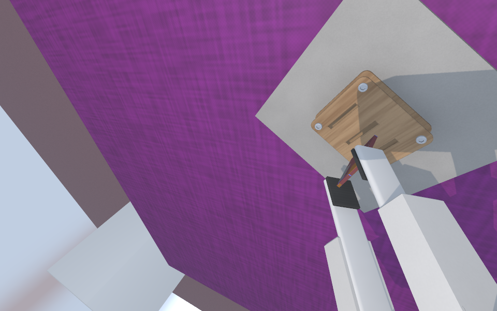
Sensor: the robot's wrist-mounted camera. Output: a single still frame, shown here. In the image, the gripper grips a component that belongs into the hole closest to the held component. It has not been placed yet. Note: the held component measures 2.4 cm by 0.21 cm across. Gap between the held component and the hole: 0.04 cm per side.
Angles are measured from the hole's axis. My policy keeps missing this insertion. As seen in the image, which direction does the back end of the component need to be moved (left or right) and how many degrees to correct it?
Right, 7 degrees

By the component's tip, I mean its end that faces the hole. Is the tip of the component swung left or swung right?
It's swung right.

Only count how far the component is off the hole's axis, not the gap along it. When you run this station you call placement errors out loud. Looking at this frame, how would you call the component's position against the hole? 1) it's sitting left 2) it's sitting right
2

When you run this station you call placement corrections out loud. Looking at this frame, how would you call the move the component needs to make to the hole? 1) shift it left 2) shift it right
1

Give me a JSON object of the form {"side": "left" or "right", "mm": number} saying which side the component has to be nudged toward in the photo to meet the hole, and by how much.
{"side": "left", "mm": 4}

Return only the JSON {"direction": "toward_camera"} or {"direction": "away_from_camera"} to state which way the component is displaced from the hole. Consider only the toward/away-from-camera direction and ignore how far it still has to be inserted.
{"direction": "away_from_camera"}

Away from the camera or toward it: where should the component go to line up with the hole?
Toward it

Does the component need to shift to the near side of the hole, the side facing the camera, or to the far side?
near

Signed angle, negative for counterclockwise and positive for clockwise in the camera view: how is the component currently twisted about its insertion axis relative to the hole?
-13°

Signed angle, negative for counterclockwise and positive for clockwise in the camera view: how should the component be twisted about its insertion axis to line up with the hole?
13°
